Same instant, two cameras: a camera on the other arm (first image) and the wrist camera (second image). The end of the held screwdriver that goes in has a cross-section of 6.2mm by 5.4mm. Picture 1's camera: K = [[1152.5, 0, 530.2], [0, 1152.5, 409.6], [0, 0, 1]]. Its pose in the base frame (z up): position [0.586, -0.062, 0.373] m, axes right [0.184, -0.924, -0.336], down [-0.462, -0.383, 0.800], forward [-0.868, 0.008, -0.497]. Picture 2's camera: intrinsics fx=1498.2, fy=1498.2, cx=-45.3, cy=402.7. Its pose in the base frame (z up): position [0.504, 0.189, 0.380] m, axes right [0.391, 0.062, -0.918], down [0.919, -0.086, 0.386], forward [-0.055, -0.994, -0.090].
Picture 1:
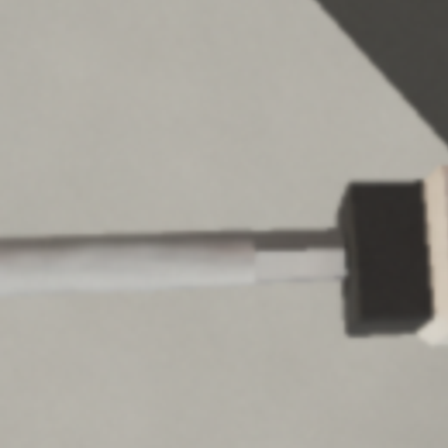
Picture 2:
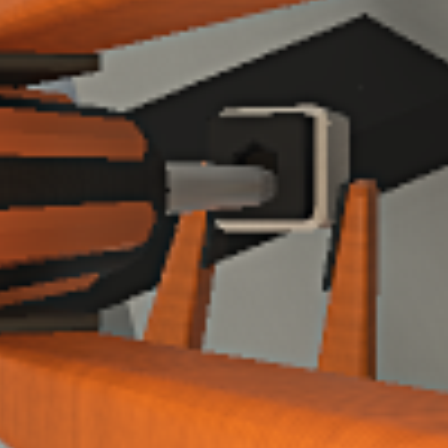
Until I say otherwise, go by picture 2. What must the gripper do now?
Move the held screwdriver 0.7 mm to the left and 2.7 mm toward the top of the picture. Then slide it straight in.
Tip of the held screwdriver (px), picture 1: (345, 254)
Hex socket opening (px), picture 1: (345, 264)
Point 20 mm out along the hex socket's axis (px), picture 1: (162, 271)
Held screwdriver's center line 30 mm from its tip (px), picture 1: (57, 264)
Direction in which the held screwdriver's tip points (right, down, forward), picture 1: [0.96, -0.07, 0.26]
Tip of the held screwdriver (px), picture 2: (258, 185)
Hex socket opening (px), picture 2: (254, 167)
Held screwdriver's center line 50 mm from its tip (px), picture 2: (167, 189)
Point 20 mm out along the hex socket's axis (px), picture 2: (222, 164)
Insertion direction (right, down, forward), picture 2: [0.41, -0.12, 0.90]
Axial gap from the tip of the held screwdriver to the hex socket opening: 0.2 mm
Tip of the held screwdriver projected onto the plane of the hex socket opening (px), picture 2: (258, 185)
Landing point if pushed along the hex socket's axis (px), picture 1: (347, 254)
